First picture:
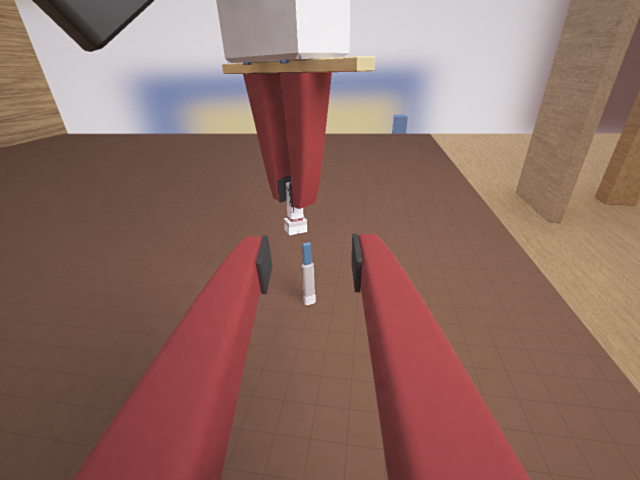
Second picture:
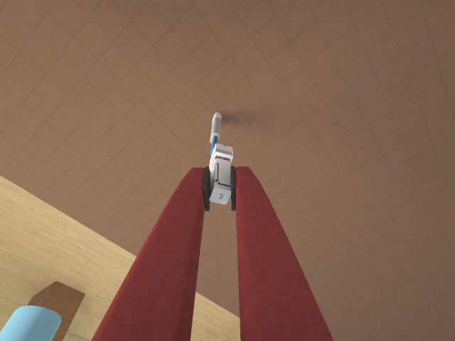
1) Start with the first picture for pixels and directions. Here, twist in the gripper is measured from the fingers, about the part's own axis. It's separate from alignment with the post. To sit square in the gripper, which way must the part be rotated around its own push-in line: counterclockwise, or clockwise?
It must be rotated counterclockwise, by 19 degrees.
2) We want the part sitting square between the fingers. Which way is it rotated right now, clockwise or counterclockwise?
Right now it's rotated clockwise, by 19°.
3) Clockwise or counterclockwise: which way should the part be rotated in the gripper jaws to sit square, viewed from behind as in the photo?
Counterclockwise
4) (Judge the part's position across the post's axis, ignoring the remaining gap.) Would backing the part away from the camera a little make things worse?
Yes
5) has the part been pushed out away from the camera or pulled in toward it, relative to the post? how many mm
pushed out away from the camera, 1.1 mm
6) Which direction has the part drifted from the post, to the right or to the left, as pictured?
It has drifted to the left.
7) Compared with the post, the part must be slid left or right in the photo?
Right
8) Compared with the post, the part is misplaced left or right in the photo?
Left
